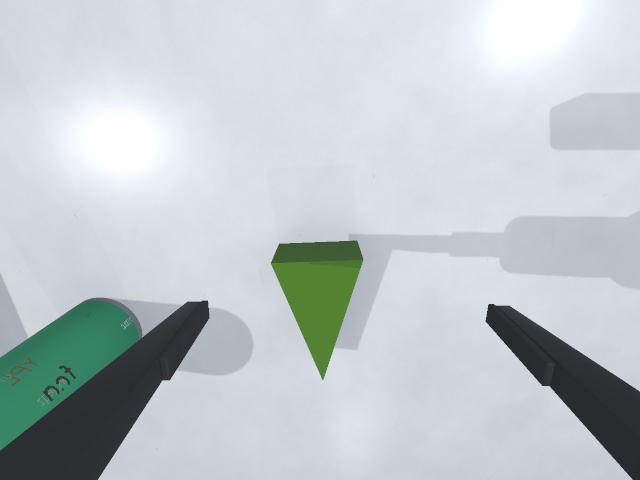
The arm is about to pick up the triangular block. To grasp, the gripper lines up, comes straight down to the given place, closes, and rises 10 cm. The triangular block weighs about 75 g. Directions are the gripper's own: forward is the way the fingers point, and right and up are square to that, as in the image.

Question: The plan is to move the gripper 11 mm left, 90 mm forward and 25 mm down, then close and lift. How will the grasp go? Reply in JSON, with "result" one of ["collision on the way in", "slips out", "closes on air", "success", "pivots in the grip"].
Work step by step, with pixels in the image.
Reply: Open fingertips: [239, 277] and [401, 279]
Their height above the table: 13 mm
Way in: clear.
The fingers overlap it by 25 mm from their tips.
Width at the pads: 41 mm
Once gripped, the pads press on it about 20° from head-on.
Weight: about 75 g
Center of mass: [319, 290], 6 mm horizontally from the middle of where it's gripped
The pads can hold that.
Answer: {"result": "success"}

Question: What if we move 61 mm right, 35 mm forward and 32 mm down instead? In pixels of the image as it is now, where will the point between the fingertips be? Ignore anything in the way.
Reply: [459, 336]

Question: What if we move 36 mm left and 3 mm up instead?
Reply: [255, 301]

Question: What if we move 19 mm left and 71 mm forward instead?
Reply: [306, 251]

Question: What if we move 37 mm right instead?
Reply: [442, 312]
